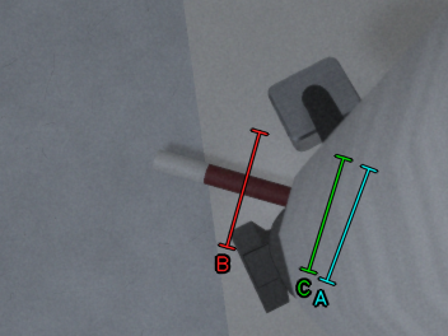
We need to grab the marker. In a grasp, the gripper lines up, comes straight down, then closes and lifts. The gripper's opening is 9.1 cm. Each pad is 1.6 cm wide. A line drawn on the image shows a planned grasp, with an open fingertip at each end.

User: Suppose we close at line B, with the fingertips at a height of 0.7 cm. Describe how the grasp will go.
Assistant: It's held firmly, and lifts cleanly.
